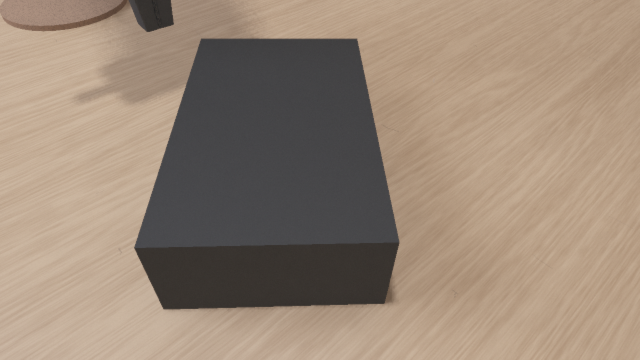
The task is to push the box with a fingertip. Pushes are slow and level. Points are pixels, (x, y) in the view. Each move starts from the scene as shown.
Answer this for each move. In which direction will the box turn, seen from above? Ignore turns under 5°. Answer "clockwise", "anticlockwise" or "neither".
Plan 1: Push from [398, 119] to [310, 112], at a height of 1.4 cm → anticlockwise
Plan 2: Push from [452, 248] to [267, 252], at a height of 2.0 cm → clockwise
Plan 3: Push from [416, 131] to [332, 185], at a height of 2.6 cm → clockwise
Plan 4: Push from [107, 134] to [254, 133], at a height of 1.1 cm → clockwise
